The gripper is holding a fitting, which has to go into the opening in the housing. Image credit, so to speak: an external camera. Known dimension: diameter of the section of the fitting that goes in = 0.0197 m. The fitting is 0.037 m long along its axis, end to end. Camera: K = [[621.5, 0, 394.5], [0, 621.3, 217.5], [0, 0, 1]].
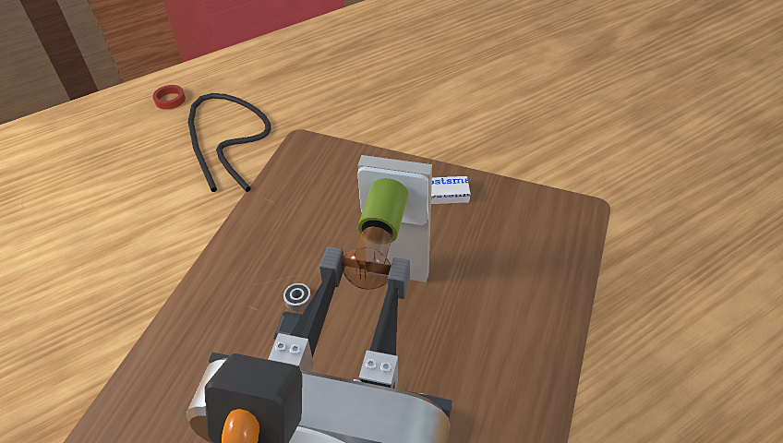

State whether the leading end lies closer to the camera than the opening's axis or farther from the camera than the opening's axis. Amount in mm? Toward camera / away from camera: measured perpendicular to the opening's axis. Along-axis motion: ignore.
Closer, 3 mm
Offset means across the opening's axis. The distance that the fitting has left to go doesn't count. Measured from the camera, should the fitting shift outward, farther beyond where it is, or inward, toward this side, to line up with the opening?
Outward
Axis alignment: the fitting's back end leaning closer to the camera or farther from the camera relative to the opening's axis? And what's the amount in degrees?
Closer, 1°
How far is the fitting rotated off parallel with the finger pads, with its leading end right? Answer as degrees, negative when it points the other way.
0
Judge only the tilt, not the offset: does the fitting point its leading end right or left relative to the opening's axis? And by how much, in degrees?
0°
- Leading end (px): (376, 236)
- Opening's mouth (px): (377, 231)
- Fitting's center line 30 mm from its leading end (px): (365, 272)
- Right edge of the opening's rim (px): (392, 235)
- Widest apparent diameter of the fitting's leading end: 29 px
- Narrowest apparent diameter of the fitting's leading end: 18 px
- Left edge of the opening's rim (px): (362, 226)
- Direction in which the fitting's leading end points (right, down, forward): [0.22, -0.72, 0.66]
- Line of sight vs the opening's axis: 51°
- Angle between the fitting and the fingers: 1°
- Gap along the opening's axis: 7 mm
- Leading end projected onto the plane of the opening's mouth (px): (379, 228)
